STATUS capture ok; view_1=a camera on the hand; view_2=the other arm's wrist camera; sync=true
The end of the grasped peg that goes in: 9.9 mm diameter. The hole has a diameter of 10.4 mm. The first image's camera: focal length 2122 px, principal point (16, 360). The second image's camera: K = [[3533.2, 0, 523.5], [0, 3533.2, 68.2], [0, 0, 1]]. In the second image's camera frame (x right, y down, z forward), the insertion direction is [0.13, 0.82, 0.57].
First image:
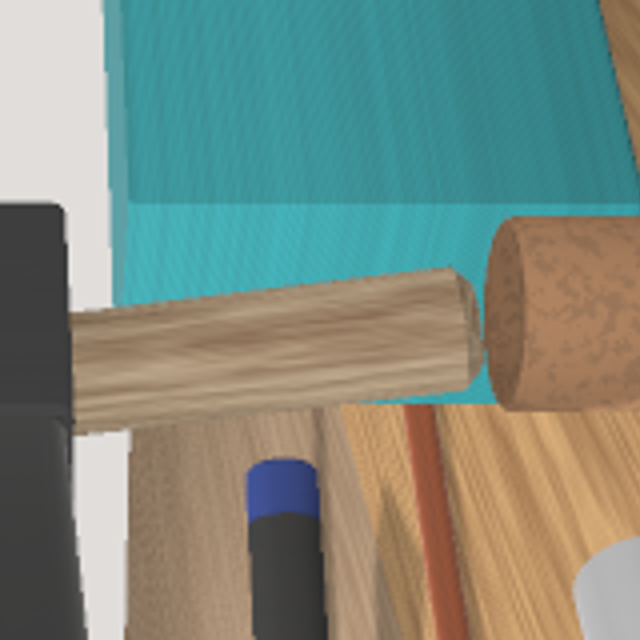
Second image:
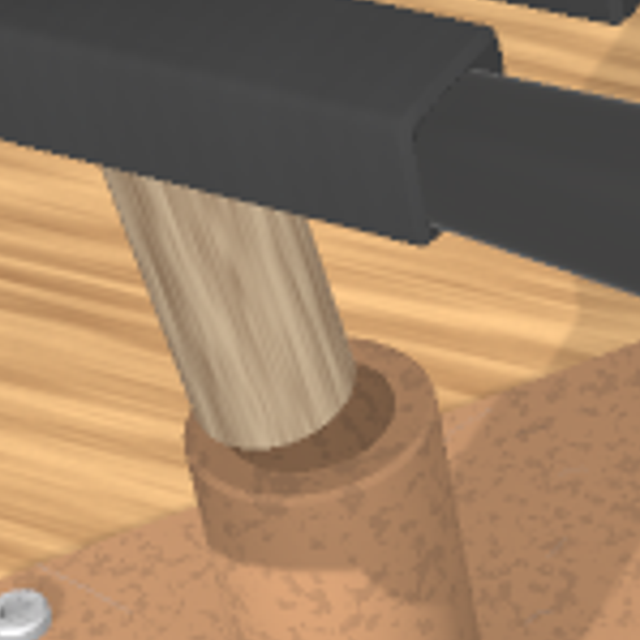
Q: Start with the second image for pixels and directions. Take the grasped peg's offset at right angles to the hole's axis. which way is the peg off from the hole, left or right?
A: left

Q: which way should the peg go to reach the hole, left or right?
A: right

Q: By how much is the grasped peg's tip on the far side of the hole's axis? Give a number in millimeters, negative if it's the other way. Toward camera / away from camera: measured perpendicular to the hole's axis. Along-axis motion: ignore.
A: -0.6

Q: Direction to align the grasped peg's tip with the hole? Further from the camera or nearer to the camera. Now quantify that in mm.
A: 0.6 mm further

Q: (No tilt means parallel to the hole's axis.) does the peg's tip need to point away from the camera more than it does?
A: no

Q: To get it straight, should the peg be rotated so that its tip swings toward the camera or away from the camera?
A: Toward the camera

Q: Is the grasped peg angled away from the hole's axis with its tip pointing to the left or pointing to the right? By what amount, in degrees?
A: 5° right

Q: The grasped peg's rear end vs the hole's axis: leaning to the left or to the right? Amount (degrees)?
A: 5° left

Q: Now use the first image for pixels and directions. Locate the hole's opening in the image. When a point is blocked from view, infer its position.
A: (503, 314)

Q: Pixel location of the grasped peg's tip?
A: (474, 326)

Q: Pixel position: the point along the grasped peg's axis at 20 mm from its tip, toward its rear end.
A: (221, 356)

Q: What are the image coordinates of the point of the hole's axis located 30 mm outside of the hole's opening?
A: (119, 314)

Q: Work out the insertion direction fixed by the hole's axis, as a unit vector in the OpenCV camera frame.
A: [1.00, 0.00, 0.00]

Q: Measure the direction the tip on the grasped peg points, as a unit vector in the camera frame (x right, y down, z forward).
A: [0.99, -0.12, -0.07]

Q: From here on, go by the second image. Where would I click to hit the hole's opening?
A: (309, 413)

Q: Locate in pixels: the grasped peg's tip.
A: (279, 401)

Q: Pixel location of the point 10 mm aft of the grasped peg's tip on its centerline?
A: (237, 283)

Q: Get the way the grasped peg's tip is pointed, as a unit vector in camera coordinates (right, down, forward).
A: [0.19, 0.73, 0.65]

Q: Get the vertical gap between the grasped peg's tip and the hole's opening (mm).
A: 1.9

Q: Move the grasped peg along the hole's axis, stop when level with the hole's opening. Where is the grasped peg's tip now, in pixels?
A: (284, 426)

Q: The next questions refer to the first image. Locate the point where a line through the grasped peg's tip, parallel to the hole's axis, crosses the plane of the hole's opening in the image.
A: (499, 326)
